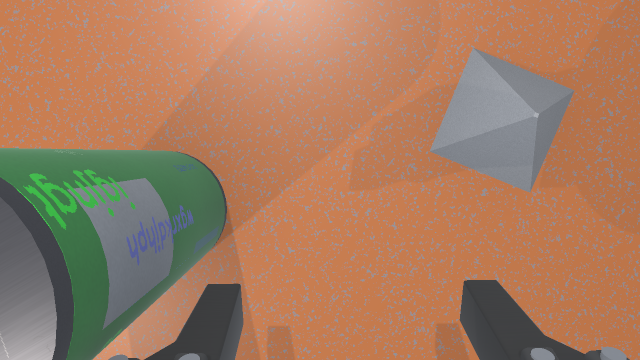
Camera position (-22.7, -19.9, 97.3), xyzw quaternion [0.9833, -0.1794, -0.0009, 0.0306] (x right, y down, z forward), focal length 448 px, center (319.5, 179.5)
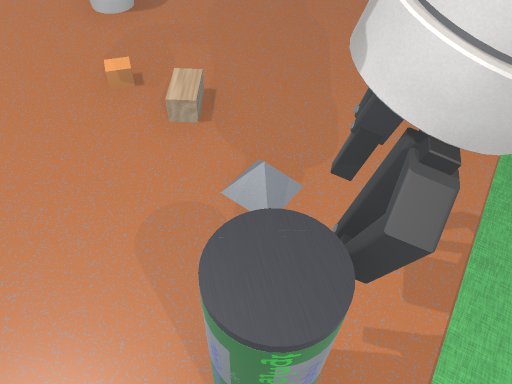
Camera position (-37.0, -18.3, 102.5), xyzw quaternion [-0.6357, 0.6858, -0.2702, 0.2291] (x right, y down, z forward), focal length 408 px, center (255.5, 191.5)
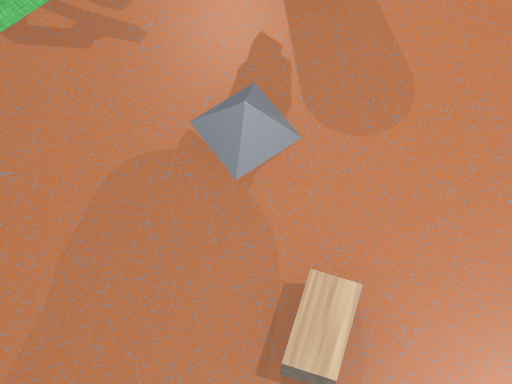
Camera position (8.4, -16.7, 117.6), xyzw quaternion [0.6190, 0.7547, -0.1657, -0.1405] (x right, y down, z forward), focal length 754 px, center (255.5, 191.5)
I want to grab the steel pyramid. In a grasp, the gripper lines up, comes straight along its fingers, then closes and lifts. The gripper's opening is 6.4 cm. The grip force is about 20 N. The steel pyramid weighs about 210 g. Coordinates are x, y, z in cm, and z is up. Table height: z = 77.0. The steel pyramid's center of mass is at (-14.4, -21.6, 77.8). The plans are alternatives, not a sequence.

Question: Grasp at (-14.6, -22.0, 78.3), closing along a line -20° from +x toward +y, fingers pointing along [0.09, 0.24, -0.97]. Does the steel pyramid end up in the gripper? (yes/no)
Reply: no

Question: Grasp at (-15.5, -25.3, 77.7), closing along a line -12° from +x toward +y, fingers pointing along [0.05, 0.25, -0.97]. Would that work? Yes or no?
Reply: No
